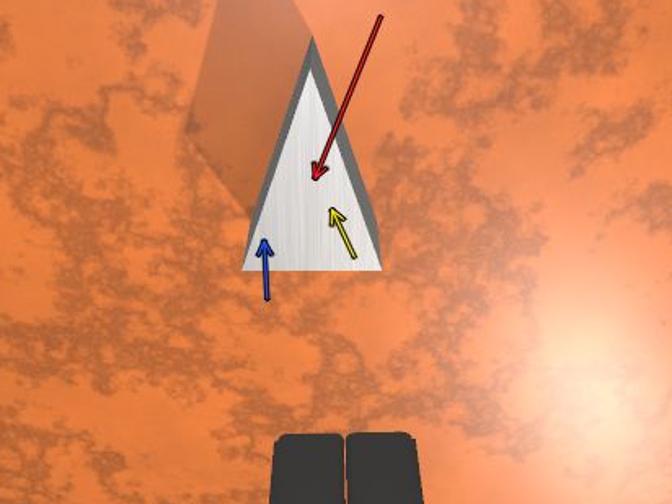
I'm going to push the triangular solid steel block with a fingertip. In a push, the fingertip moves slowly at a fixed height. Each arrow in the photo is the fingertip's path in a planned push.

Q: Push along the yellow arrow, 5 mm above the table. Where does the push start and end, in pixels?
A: From (354, 257) to (332, 210)

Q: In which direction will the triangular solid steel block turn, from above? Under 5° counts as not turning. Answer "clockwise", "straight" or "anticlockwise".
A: straight
